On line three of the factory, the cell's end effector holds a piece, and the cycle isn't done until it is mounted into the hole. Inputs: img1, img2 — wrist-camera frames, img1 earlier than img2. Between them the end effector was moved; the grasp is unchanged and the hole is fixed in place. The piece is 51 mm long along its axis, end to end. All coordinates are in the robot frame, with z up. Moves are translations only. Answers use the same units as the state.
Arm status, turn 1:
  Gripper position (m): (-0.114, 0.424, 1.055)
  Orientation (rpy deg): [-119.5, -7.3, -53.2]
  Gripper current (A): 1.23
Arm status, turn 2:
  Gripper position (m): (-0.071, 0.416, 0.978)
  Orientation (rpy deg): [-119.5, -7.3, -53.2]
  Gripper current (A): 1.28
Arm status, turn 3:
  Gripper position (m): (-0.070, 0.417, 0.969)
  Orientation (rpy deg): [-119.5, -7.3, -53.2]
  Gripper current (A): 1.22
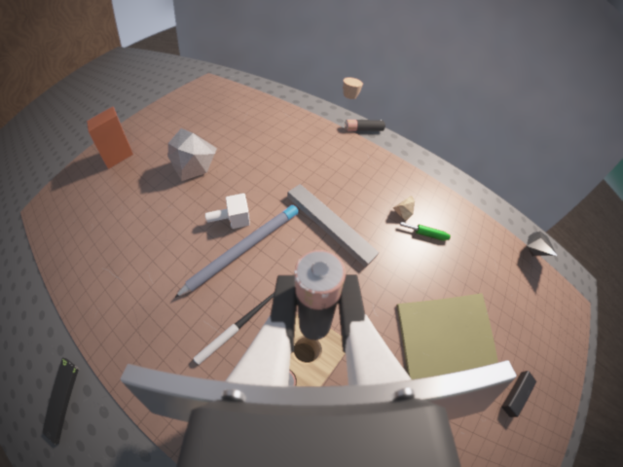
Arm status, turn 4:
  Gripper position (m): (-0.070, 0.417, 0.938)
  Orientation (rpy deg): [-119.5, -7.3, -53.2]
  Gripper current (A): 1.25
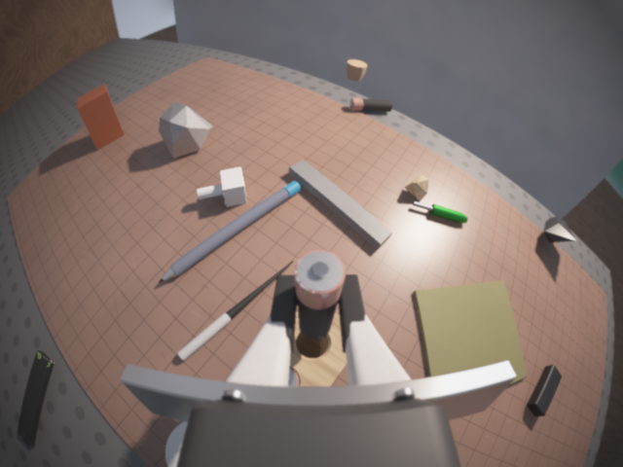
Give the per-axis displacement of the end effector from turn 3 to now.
(0.000, 0.000, -0.031)

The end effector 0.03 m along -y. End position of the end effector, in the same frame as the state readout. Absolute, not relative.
(-0.070, 0.387, 0.938)
